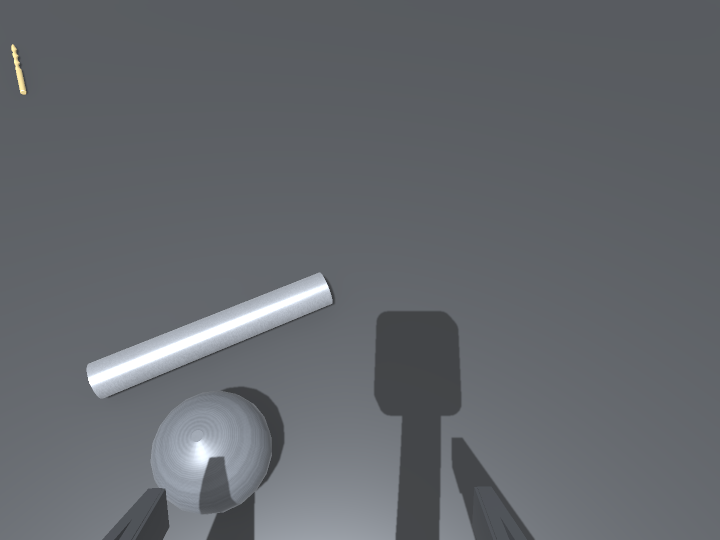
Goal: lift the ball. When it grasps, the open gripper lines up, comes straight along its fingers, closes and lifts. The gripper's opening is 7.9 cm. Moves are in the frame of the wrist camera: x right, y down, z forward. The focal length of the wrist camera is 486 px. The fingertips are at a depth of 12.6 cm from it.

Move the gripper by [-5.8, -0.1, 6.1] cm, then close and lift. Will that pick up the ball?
Yes.
